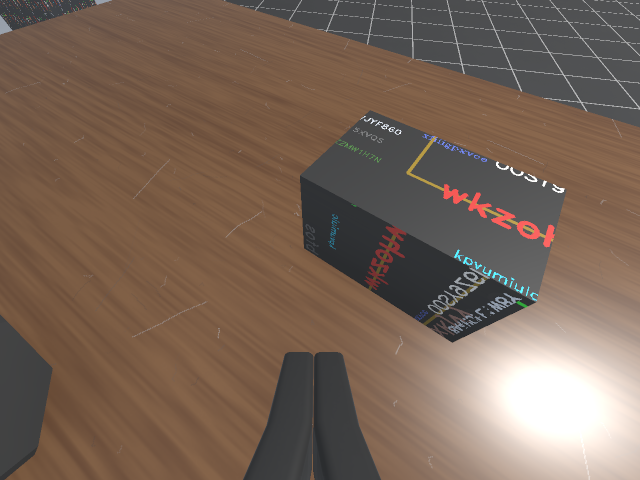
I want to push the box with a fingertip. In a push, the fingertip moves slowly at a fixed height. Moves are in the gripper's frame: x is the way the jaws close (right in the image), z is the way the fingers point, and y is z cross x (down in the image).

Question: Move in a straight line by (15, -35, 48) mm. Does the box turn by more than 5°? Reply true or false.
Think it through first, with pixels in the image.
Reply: The push goes from (313, 377) to (347, 233).
In the image, it goes mostly up.
The center of mass is at (410, 224). Projected to the push's height, it's at (402, 239).
The push's line passes left of the center of mass.
Pushing up, left of the center of mass, turns it clockwise.
Answer: true

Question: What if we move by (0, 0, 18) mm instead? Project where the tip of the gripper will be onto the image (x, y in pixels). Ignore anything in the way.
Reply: (314, 340)

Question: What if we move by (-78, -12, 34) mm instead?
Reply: (135, 291)

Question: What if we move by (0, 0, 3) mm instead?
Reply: (313, 368)

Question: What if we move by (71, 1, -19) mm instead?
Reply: (565, 437)

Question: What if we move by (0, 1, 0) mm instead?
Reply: (313, 378)
